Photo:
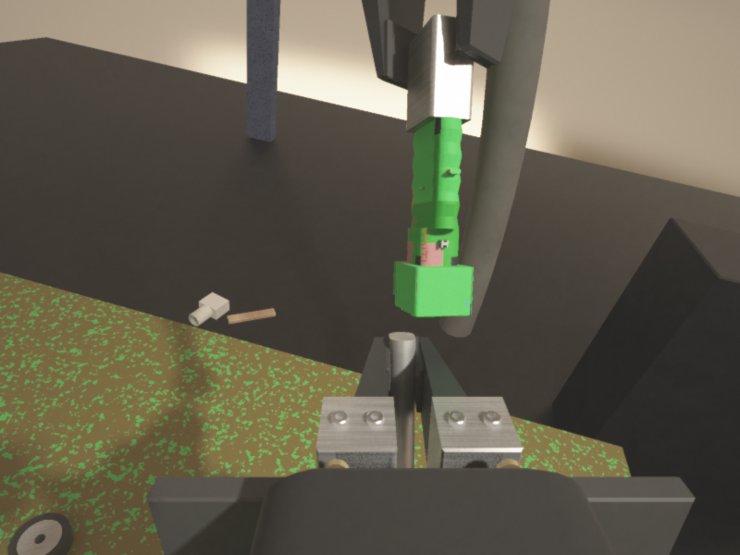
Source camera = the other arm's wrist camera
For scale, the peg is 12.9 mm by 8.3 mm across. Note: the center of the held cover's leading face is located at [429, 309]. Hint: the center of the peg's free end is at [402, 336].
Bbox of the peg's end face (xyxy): [388, 332, 415, 340]
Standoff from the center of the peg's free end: 7.8 mm
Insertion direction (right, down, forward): [0.00, 1.00, 0.08]
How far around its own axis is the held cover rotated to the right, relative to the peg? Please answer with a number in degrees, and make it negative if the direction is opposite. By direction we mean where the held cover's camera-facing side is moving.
14
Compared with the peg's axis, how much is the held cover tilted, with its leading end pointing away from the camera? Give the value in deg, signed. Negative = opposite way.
1
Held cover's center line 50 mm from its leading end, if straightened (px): [431, 157]
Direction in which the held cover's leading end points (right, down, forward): [-0.02, 0.99, 0.11]
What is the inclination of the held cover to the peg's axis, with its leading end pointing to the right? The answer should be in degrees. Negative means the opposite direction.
-1
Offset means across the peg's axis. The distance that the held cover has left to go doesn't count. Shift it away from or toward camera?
Toward
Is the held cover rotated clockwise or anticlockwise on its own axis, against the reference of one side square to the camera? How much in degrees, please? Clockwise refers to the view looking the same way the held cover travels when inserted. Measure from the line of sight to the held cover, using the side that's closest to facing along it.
Anticlockwise, 22°
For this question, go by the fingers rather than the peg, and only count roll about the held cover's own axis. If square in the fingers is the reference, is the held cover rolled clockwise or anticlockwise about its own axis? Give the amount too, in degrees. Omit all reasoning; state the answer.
Clockwise, 32°
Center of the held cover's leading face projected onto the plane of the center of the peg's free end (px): [429, 332]
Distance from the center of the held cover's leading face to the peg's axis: 11.6 mm
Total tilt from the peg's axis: 2°
